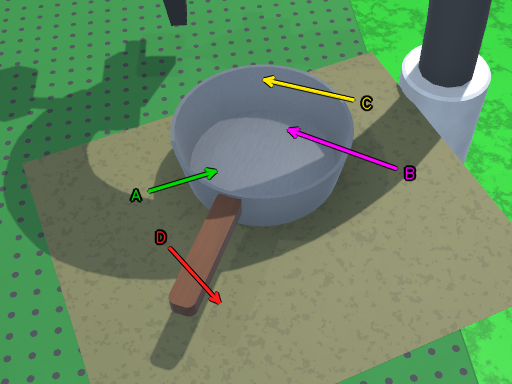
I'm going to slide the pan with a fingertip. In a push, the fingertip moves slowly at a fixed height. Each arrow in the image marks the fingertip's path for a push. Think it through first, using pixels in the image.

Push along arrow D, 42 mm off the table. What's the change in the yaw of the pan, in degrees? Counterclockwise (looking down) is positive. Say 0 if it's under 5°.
Center of mass: (260, 156)
Path: (170, 248) to (218, 302)
Looking along the push, its line passes 130 mm right of the center of mass.
Pushing on the right turns it counterclockwise.
Answer: 14
